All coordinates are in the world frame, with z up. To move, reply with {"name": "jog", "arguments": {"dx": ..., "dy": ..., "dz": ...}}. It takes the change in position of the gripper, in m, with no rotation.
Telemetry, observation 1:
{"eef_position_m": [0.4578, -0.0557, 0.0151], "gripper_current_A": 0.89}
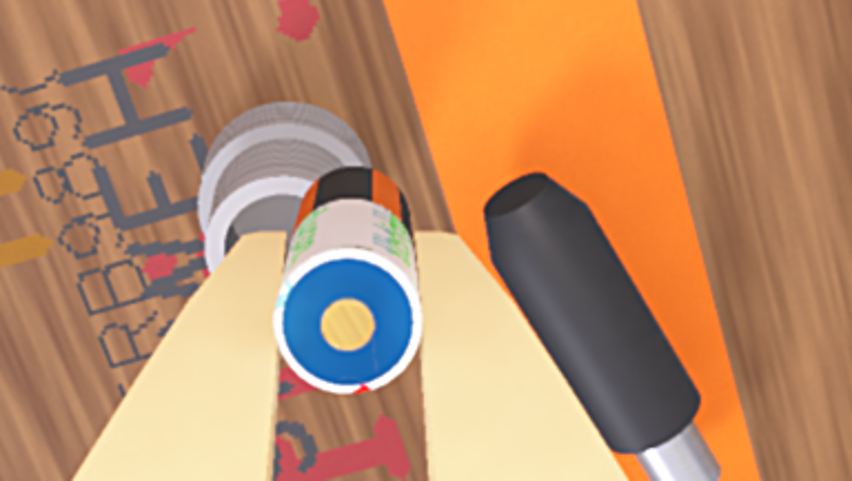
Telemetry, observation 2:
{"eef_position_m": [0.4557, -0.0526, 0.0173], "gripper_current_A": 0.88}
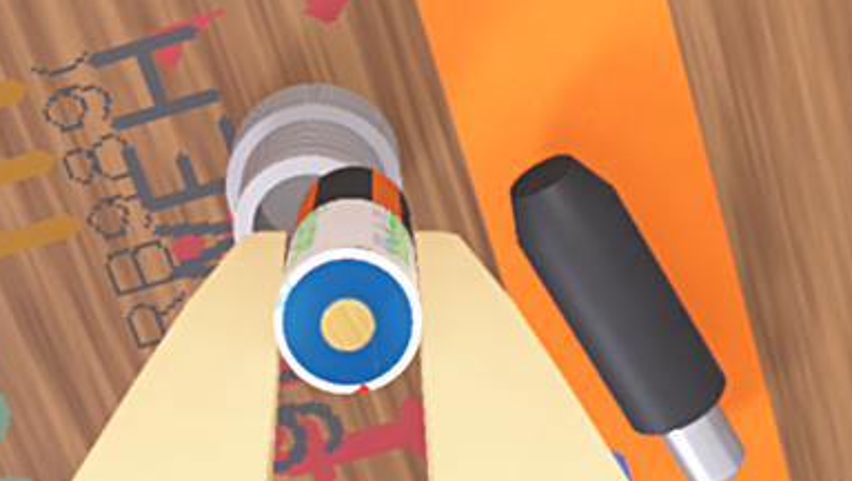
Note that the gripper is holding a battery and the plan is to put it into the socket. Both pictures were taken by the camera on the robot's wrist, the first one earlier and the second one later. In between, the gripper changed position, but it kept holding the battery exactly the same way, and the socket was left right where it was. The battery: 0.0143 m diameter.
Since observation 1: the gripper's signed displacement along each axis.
[-0.0021, 0.0031, 0.0022]
